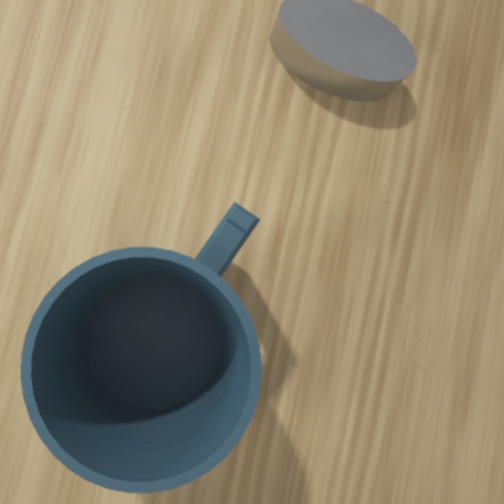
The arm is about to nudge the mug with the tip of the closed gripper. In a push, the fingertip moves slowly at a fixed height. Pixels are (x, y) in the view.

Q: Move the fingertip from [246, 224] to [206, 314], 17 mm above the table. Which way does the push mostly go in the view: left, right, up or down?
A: down

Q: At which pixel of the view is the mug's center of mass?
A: [157, 336]

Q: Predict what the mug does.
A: It slides, and turns clockwise by about 15° (seen from above).
